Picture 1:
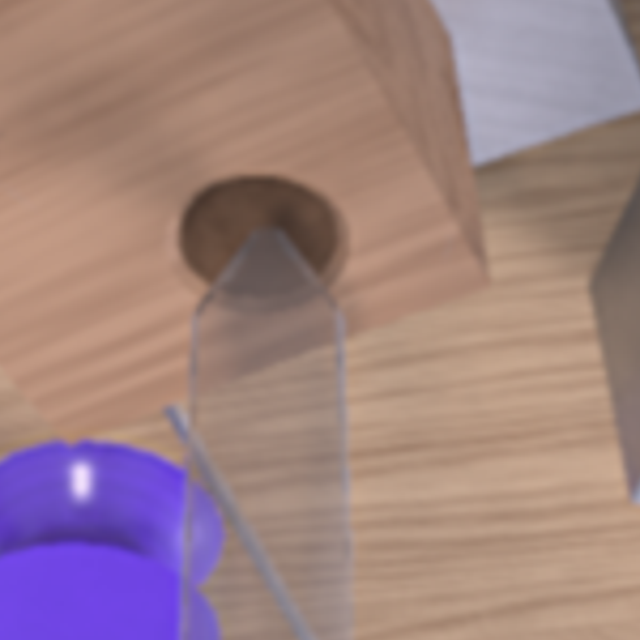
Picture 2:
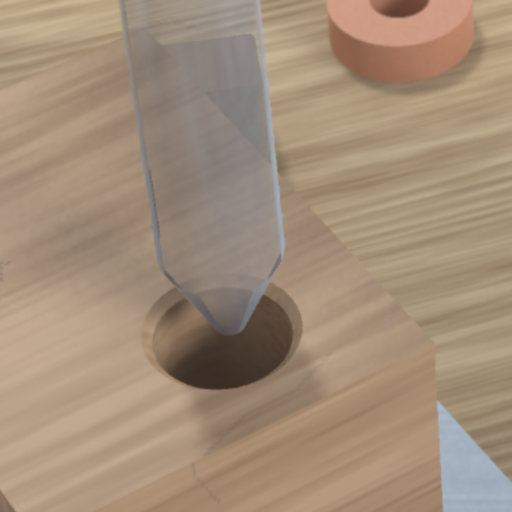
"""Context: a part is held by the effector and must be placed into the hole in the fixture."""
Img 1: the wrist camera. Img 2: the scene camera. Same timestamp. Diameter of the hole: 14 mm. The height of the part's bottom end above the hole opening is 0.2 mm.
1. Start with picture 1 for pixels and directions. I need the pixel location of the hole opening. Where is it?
(257, 244)
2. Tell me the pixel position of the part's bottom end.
(268, 240)
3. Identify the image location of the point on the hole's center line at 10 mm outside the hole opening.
(257, 316)
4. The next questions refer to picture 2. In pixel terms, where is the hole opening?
(221, 330)
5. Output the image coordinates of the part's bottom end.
(230, 323)
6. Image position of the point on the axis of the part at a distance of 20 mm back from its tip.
(212, 185)
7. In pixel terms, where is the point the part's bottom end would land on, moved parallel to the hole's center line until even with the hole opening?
(230, 325)
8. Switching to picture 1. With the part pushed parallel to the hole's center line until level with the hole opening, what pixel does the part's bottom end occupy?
(268, 239)
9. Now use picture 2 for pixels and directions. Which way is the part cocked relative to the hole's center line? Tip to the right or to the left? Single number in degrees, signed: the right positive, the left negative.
0
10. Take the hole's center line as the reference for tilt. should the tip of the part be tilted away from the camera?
no
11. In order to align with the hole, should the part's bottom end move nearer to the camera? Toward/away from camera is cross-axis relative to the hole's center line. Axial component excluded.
yes
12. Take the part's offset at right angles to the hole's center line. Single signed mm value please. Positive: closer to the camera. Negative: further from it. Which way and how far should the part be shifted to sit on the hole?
0.6
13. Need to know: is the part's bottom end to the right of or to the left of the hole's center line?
right
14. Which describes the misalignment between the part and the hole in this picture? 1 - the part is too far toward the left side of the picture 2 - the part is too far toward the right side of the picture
2
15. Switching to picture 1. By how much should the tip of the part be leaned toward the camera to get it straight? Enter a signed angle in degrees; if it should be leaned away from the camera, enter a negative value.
-4°
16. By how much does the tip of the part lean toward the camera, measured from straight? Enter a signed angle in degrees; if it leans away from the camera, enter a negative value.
4°
